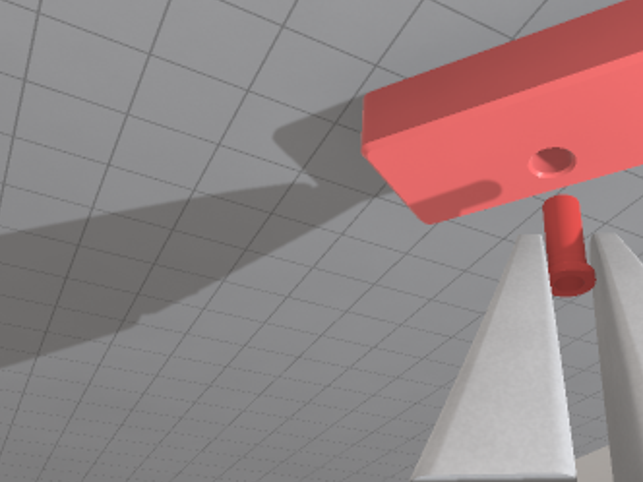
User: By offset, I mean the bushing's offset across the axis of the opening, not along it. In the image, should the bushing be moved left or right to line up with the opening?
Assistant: Left

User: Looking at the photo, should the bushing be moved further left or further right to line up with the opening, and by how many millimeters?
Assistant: Further left, 0.7 mm

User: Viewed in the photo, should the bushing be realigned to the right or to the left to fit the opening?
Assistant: Left

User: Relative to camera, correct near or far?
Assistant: Near

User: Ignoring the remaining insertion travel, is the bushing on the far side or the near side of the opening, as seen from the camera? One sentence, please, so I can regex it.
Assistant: It is on the far side.

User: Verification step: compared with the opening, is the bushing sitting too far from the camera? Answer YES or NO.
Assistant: YES
